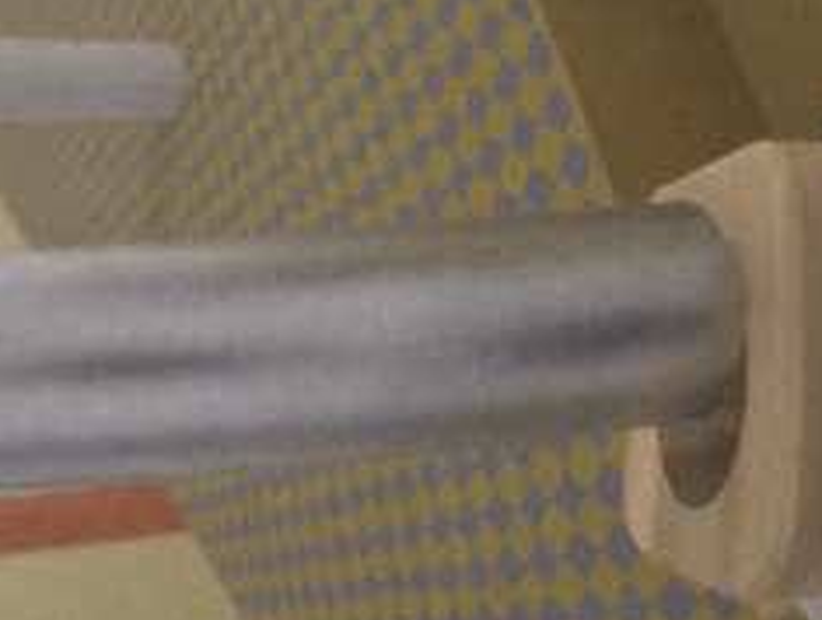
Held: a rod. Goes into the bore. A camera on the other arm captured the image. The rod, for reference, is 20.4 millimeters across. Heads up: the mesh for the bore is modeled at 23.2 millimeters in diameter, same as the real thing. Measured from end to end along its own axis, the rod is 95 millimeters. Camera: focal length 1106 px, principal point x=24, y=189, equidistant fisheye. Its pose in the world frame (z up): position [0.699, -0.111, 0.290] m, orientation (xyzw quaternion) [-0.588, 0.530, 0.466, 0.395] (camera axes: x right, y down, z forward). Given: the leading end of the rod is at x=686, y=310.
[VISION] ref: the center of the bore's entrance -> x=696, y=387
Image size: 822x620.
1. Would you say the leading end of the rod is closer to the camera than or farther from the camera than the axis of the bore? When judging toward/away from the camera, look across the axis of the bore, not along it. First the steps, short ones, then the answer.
Tip at x=686, y=310, bore at x=696, y=387
Gap along the axis ≈ 2.2 mm
Pushed straight in, it lands at x=707, y=310
Its miss has a component of 8.0 px closer to the camera
Scale that way ≈ 3.99 px/mm
Offset = 8.0 / 3.99 = 2.0 mm
Answer: closer
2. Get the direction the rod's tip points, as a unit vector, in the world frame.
[0.08, -0.31, -0.95]
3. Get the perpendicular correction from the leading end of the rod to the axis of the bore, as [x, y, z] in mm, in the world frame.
[-7.5, 0.1, 0.0]
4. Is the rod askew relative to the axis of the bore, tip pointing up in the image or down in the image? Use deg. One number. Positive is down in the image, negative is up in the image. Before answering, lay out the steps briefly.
Tip at x=686, y=310
50 mm back along its center line: x=157, y=362
If it were straight, that would be at x=158, y=295
The difference has a component of 67.2 px down in the image
At about 11.4 px/mm, that's 67.2 / 11.4 = 5.9 mm
Its tail end leans asin(5.9 / 50) = 7° that way, so its tip points up in the image
Answer: -7
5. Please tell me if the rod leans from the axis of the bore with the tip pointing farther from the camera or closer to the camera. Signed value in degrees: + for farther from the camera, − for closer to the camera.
+7
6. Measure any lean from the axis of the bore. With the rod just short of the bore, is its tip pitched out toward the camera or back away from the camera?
Back away from the camera
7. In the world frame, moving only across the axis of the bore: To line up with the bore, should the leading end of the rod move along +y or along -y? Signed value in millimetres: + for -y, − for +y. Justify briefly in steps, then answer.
Move down in the image ≈ 7.2 mm, along [-0.97, -0.23, 0.12]
Move farther from the camera ≈ 2.0 mm, along [-0.26, 0.86, -0.44]
y: 7.2 × -0.23 + 2.0 × 0.86 = 0.1 mm
Answer: -0.1
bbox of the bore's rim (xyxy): [655, 264, 747, 509]
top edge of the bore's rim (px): x=699, y=264
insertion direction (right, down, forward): [0.98, 0.03, -0.21]
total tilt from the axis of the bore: 10 degrees
